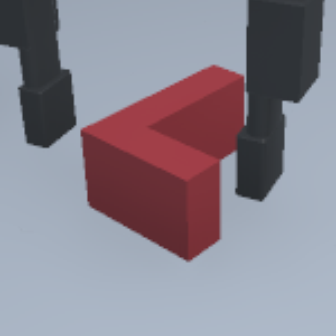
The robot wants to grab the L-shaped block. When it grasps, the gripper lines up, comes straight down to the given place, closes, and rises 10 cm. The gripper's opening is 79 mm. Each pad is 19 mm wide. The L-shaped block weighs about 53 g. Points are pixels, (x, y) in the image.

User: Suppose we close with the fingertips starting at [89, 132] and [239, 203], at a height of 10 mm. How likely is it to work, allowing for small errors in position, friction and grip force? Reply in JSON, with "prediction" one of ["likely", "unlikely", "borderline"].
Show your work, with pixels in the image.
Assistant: Way in: clear.
The fingers overlap it by 23 mm from their tips.
Width at the pads: 17 mm
Once gripped, the pads press on it head-on.
Weight: about 53 g
Center of mass: [168, 155], 8 mm horizontally from the middle of where it's gripped
The pads can hold that.
Answer: {"prediction": "likely"}
